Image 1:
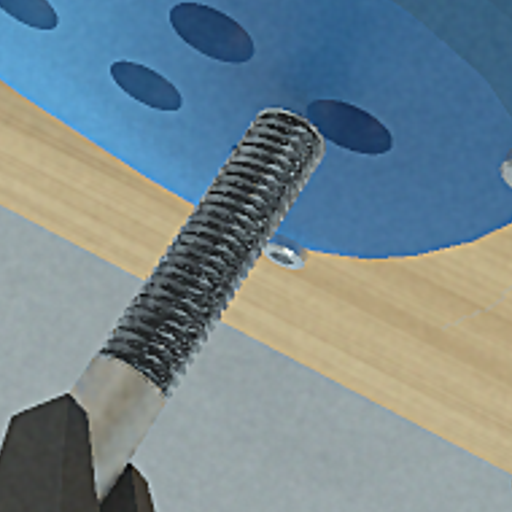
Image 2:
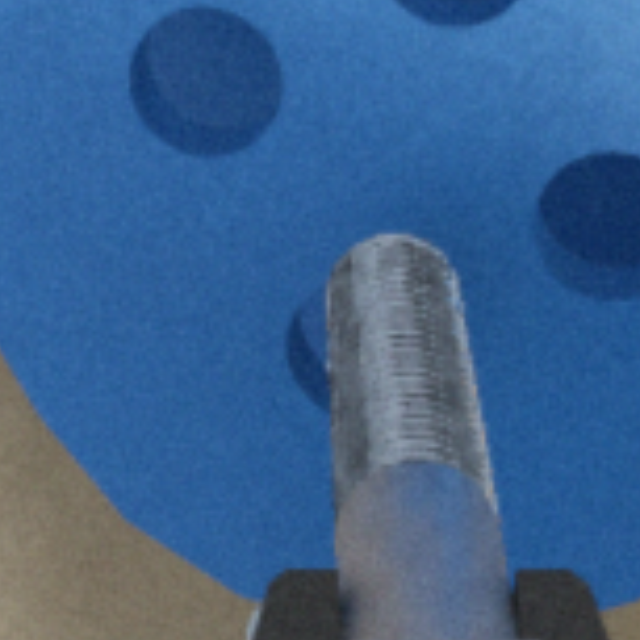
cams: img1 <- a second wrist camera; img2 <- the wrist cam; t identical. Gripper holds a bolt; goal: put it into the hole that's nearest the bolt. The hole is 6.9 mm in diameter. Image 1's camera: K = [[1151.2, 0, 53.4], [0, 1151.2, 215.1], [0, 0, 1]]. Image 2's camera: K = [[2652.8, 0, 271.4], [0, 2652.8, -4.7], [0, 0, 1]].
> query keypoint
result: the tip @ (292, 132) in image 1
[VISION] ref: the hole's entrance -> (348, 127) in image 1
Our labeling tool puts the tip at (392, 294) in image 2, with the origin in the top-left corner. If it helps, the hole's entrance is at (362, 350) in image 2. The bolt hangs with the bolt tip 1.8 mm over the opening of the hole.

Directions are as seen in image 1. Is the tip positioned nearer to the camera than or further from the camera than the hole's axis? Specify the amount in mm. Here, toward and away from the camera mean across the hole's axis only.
1 mm further

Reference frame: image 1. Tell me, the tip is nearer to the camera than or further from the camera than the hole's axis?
Further

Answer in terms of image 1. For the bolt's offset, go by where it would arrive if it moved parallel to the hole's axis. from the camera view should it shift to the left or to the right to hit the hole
to the right

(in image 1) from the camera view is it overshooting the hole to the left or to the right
to the left

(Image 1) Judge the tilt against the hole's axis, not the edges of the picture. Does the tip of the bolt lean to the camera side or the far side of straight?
It leans to the far side, by 7°.

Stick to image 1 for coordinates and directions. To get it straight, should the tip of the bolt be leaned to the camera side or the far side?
Lean it 7° to the camera side.
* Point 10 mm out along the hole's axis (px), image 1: (291, 238)
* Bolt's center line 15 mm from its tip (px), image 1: (192, 284)
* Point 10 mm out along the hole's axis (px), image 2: (335, 437)
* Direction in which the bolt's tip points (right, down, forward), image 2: [0.01, -0.25, 0.97]
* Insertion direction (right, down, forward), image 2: [0.14, -0.23, 0.96]
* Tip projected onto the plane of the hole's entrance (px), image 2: (396, 280)
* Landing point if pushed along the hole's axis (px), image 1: (302, 113)
